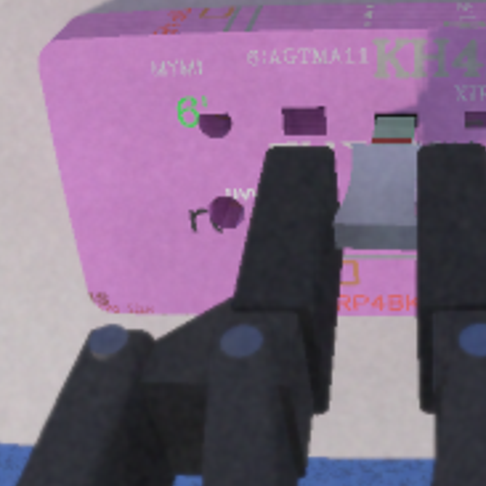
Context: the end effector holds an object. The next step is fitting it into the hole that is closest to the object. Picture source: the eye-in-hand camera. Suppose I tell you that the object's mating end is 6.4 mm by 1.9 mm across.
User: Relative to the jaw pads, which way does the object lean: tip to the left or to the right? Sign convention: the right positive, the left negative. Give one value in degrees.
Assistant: 4
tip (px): (396, 121)
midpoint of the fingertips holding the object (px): (378, 201)
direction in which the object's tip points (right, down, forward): [0.04, -0.57, 0.82]
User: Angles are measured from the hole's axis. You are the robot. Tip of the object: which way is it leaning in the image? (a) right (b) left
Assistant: a
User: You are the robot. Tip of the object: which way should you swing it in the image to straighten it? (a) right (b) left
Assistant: b
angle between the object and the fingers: 6 degrees
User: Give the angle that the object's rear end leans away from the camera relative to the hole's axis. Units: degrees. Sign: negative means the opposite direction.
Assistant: 3
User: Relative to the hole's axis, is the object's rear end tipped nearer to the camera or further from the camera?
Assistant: further
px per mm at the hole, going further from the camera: 5.4
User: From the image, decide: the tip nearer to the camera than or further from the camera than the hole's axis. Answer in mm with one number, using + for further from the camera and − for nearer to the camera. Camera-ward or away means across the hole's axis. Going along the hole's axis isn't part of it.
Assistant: 0.1
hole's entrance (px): (396, 120)
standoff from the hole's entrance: 0.4 mm
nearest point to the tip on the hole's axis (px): (396, 121)
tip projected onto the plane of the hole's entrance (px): (396, 120)
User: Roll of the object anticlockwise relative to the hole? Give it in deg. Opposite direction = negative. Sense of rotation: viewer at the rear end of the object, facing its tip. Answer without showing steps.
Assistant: 0
